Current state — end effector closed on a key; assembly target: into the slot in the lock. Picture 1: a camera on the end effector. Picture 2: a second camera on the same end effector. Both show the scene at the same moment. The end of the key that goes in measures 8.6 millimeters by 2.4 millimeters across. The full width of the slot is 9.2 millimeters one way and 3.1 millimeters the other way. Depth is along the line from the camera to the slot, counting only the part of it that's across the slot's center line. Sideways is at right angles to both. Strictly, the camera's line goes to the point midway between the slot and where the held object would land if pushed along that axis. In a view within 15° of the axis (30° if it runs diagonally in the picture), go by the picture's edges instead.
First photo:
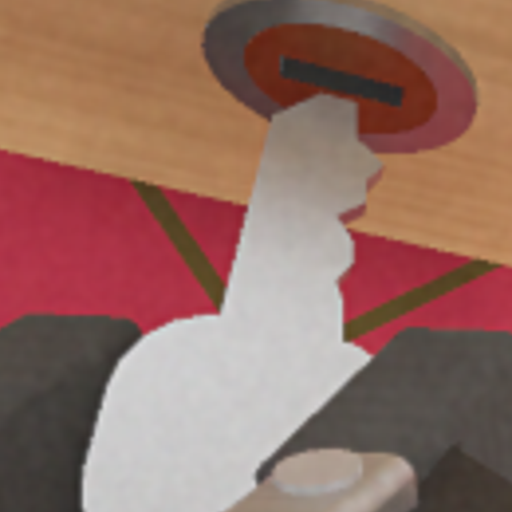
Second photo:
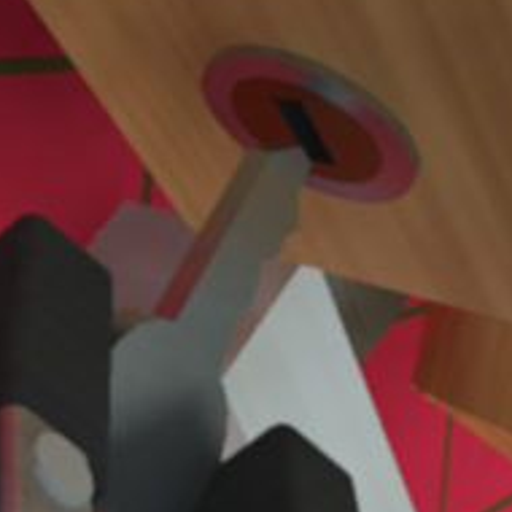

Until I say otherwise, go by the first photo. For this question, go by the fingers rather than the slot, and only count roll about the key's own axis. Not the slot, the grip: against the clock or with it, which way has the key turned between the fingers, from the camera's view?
with
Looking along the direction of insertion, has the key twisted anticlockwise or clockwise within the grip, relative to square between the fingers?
clockwise
